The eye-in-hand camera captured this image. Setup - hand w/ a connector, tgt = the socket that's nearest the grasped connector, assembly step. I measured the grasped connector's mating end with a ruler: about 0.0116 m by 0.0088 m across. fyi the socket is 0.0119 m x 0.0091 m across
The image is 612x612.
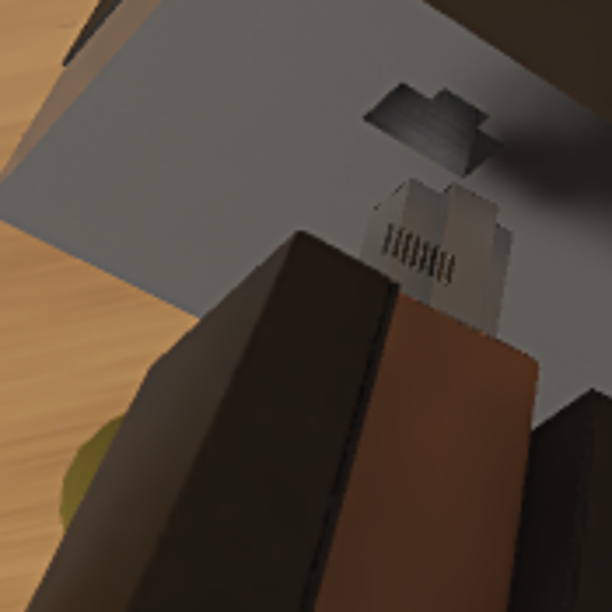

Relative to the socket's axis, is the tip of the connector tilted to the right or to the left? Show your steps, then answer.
Tip at x=443, y=219
30 mm back along its center line: x=381, y=513
If it were straight, that would be at x=365, y=506
The difference has a component of 17.9 px to the right
At about 12.85 px/mm, that's 17.9 / 12.85 = 1.4 mm
Its back end leans asin(1.4 / 30) = 3° that way, so its tip points to the left
Final answer: left

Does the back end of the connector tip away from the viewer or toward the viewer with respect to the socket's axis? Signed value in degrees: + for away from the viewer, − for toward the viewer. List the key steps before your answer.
Tip at x=443, y=219
30 mm back along its center line: x=381, y=513
If it were straight, that would be at x=365, y=506
The difference has a component of 4.6 px away from the viewer
At about 6.52 px/mm, that's 4.6 / 6.52 = 0.7 mm
Its back end leans asin(0.7 / 30) = 1° that way, so its tip points toward the viewer
Final answer: 1

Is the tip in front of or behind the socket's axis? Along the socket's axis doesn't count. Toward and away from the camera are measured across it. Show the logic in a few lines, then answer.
Tip at x=443, y=219, socket at x=433, y=132
Gap along the axis ≈ 7.2 mm
Pushed straight in, it lands at x=458, y=164
Its miss has a component of 25.4 px away from the viewer
Scale that way ≈ 6.95 px/mm
Offset = 25.4 / 6.95 = 3.7 mm
Final answer: behind

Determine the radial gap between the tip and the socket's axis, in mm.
4.8
